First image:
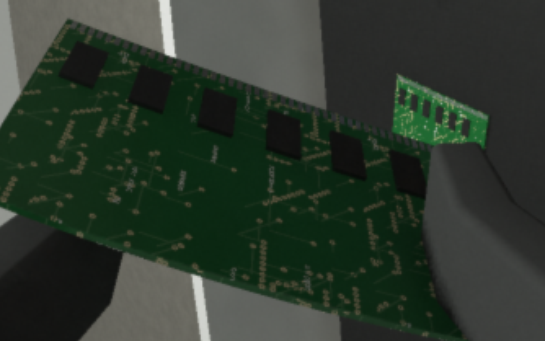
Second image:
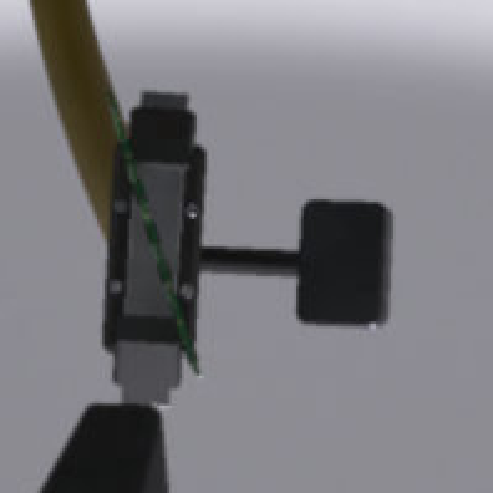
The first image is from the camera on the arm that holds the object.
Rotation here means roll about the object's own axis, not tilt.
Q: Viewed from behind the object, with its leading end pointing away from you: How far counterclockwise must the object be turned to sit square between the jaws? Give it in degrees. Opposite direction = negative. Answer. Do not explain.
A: +21.2

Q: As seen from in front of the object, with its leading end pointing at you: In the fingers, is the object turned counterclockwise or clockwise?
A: Counterclockwise

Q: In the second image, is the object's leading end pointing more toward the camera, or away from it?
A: Toward
